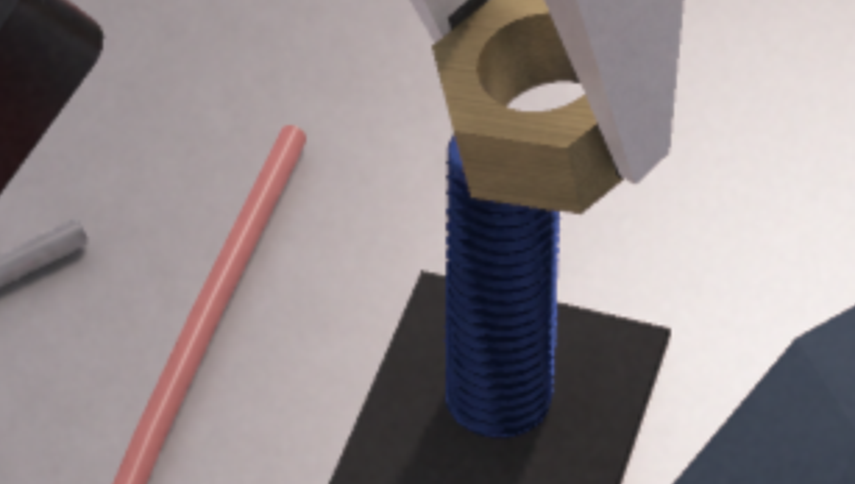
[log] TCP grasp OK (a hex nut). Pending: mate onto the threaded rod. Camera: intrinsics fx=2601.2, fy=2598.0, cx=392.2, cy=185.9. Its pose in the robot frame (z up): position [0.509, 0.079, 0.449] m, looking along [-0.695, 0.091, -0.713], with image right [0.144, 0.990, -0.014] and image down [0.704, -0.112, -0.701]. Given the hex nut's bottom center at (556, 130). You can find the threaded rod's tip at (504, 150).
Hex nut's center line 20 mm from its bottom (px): (541, 62)
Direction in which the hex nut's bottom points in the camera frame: [0.19, 0.62, 0.76]
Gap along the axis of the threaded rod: 0.0133 m
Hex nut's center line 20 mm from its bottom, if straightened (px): (559, 54)
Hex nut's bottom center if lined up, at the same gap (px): (505, 101)
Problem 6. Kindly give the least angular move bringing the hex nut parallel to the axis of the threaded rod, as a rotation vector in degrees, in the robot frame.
[-11, -4, 0]
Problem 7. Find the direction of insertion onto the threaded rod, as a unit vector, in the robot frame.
[0.00, 0.00, -1.00]
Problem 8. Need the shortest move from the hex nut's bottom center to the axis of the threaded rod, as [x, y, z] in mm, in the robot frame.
[-9.4, -8.3, 0.0]
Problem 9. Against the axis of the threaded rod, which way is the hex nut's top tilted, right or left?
Left
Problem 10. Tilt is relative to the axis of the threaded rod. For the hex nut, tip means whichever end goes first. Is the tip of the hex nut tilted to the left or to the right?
The tip is tilted to the right.
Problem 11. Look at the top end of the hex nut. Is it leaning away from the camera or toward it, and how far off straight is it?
Toward the camera, 6 degrees
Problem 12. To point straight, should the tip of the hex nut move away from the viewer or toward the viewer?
toward
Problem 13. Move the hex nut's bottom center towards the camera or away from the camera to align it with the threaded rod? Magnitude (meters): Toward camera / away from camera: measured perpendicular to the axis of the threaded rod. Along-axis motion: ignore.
Away, 0.0075 m
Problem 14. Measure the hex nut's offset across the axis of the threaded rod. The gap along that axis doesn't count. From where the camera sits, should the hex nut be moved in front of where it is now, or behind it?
behind
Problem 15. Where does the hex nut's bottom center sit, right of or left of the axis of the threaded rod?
Right
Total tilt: 12°
